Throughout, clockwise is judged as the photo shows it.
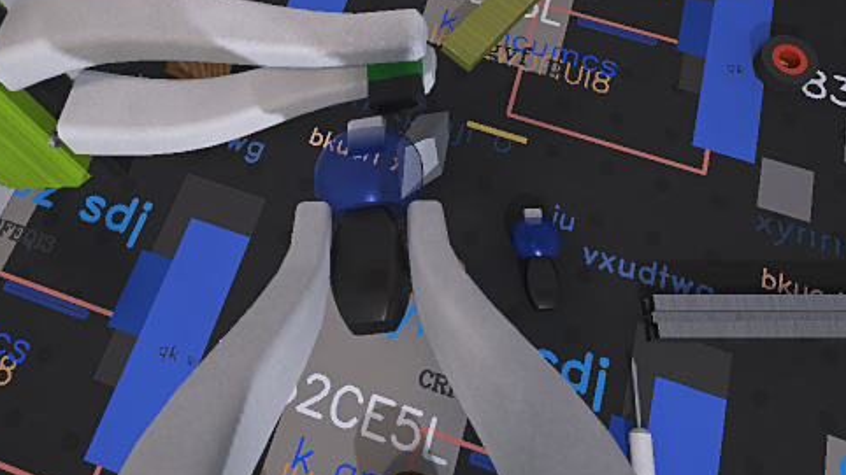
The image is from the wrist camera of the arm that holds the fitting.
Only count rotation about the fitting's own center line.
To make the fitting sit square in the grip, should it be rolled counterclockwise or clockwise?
clockwise
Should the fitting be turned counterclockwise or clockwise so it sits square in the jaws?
clockwise
